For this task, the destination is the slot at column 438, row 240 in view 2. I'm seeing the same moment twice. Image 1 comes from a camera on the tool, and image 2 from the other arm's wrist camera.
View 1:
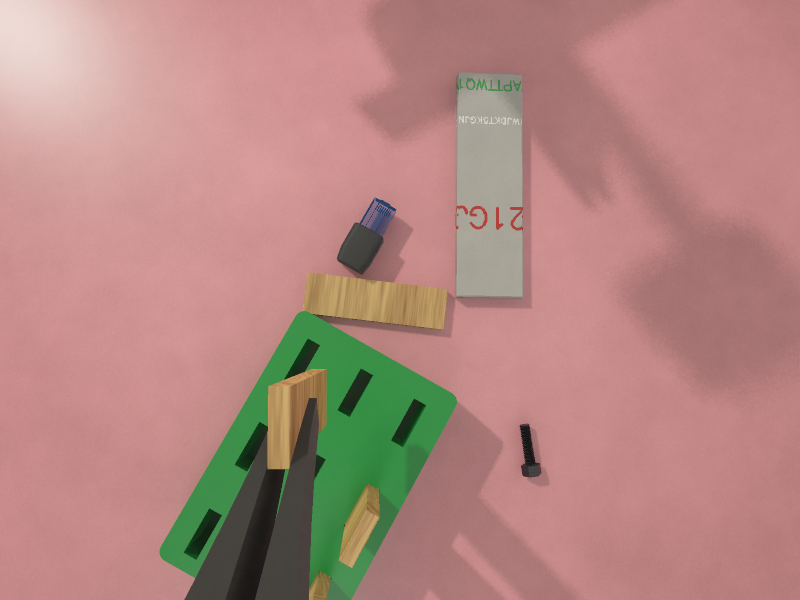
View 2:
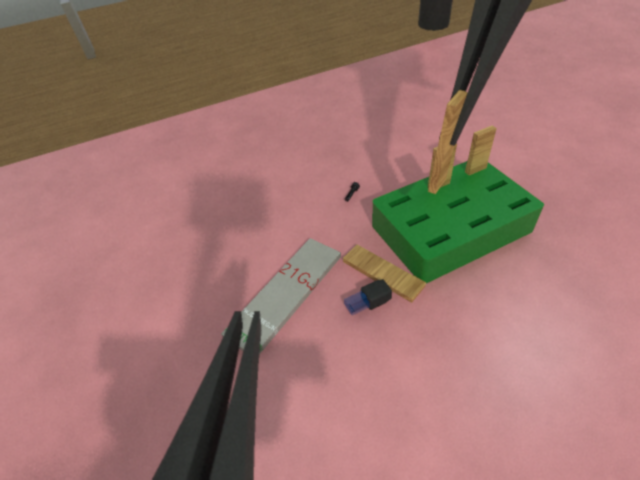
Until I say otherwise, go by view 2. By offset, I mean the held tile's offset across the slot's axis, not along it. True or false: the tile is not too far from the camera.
False
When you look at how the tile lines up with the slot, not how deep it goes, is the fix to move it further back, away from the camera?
No
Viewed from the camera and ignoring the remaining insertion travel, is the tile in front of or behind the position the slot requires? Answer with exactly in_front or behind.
behind
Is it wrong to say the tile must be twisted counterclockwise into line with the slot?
Yes
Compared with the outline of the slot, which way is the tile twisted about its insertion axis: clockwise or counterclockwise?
It's twisted counterclockwise.
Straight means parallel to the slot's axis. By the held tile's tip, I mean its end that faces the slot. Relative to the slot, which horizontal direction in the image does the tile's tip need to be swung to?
Right
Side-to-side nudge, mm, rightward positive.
7.3 mm
